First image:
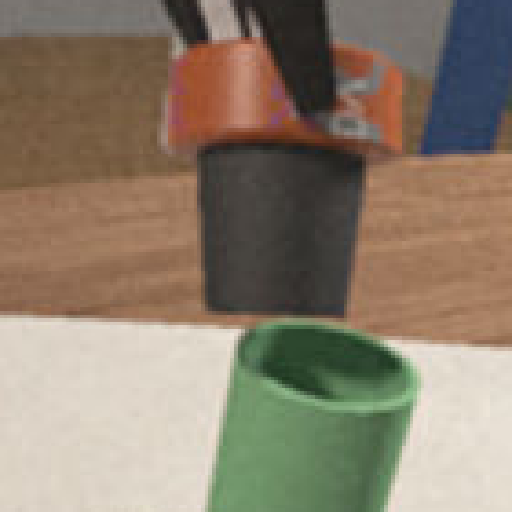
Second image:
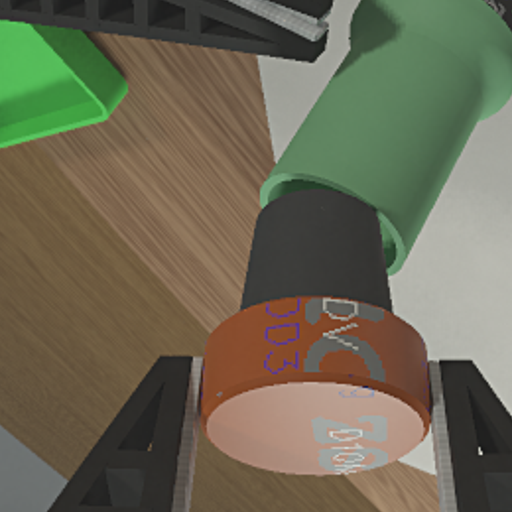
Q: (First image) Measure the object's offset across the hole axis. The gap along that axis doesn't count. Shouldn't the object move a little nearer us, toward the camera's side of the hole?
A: No
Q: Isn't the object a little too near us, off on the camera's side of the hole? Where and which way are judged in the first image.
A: Yes
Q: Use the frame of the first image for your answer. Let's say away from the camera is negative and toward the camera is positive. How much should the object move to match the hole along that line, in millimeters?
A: -1.7 mm
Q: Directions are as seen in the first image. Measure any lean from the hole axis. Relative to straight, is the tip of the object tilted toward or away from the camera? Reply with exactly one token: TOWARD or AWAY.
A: TOWARD
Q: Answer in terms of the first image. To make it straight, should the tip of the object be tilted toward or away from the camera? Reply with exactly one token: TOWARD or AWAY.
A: AWAY
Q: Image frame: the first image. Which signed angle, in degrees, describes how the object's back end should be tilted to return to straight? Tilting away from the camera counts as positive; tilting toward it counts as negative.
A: -24°
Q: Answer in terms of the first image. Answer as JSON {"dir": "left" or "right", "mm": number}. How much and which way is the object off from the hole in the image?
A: {"dir": "left", "mm": 8.9}
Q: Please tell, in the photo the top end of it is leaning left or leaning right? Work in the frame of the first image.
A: left
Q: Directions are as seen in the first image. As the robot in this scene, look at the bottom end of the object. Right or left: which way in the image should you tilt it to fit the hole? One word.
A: left
